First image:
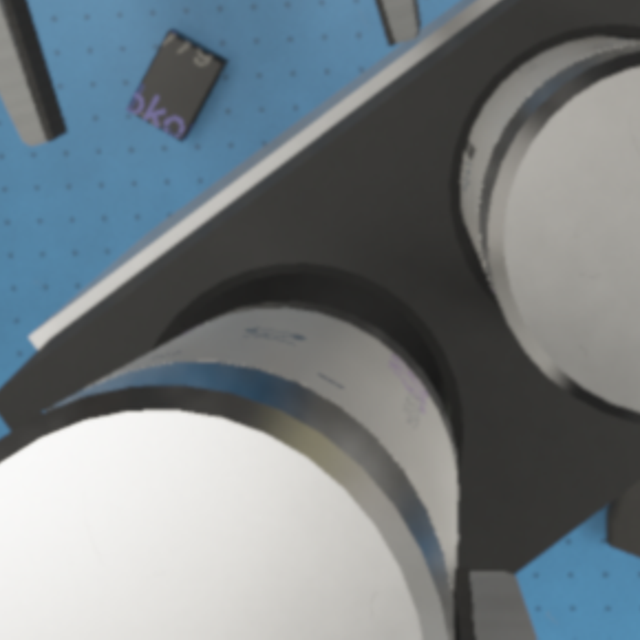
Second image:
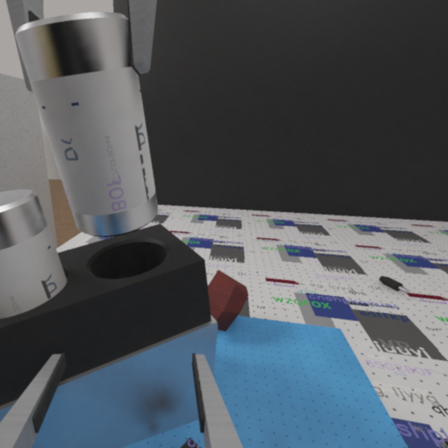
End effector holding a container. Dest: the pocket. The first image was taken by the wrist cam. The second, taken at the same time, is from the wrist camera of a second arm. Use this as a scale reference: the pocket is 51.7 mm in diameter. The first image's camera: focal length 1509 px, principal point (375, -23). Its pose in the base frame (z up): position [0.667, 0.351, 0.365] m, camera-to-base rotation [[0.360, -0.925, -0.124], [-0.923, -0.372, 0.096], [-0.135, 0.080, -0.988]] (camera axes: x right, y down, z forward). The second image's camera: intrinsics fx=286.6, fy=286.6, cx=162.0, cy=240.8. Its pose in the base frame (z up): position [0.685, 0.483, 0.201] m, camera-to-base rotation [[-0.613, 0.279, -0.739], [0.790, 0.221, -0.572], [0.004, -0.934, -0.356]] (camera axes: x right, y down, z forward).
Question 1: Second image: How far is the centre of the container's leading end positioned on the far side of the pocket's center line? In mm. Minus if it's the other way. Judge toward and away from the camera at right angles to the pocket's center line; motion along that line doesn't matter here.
-1

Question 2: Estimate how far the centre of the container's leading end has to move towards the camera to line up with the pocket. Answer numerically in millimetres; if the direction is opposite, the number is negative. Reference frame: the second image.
-1

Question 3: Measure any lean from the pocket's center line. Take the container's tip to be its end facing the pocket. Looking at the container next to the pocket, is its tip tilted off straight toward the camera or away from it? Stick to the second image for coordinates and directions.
Its tip is tilted off away from the camera.
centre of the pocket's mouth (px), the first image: (297, 429)
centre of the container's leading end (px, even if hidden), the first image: (288, 473)
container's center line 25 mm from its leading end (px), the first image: (266, 510)
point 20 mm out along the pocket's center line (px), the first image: (290, 465)
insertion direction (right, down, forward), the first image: [0.00, 0.02, 1.00]
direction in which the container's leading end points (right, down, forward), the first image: [0.06, 0.13, 0.99]
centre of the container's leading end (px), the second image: (118, 217)
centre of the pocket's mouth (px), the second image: (128, 256)
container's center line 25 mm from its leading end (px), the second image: (109, 178)
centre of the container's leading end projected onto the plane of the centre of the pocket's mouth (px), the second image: (127, 256)
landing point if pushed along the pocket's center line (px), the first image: (297, 422)

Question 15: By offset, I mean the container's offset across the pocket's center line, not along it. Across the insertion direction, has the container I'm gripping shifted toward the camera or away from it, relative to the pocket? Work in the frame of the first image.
It has shifted toward the camera.

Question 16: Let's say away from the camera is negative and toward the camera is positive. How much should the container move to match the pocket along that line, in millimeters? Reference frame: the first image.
-1 mm
